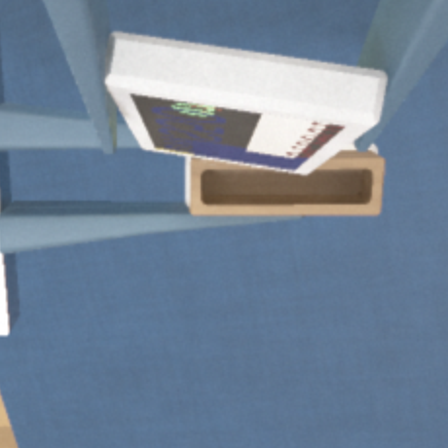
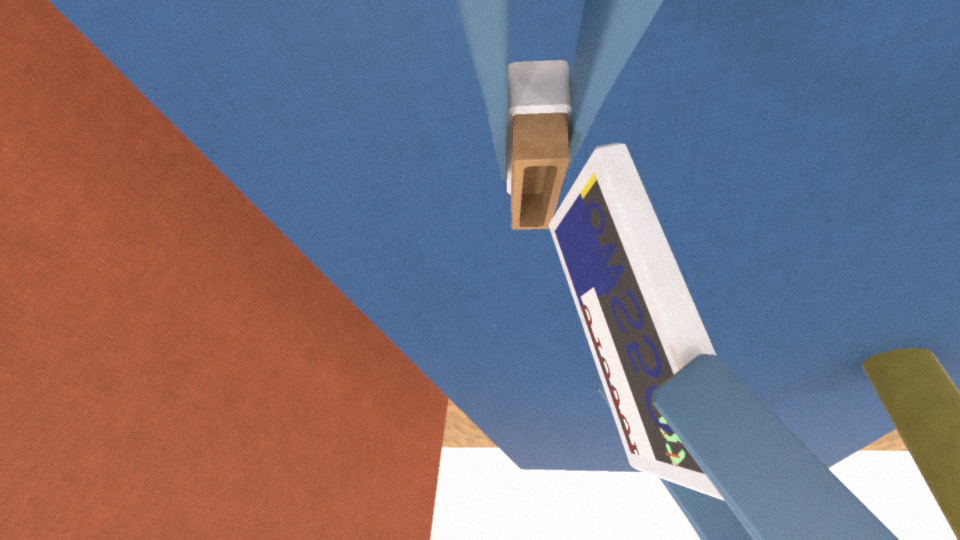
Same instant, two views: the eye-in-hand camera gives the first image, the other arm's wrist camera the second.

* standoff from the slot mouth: 3 mm
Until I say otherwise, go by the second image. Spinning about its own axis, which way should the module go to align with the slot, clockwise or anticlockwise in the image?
It should go anticlockwise.
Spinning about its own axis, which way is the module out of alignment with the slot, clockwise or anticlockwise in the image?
It's out clockwise.
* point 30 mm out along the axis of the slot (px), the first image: (299, 211)
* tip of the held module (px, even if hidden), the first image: (226, 146)
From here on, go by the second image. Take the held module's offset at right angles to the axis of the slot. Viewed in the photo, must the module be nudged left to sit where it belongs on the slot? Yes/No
Yes
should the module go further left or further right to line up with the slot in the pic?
further left
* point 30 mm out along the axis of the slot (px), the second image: (539, 292)
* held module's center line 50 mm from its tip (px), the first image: (235, 109)
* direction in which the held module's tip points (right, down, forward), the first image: [0.09, -0.08, 0.99]
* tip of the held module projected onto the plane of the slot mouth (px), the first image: (226, 144)
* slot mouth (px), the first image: (285, 187)
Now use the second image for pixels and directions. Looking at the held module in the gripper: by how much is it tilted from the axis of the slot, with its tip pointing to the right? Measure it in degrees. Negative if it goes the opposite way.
-15
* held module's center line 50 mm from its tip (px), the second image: (645, 364)
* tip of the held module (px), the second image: (578, 187)
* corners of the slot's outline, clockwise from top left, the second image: (524, 166), (558, 165), (543, 226), (518, 227)
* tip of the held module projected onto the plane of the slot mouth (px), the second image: (578, 176)
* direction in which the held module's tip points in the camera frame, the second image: [-0.26, -0.93, 0.28]
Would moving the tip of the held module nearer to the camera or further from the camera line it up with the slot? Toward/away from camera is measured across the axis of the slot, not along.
further
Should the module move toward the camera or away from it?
away
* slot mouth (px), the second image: (535, 201)
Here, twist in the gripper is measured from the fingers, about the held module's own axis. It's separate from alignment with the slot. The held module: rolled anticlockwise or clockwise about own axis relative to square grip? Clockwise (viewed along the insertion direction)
clockwise
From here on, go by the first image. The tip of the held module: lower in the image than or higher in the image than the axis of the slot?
higher
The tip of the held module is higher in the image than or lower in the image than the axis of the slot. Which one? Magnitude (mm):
higher, 11 mm
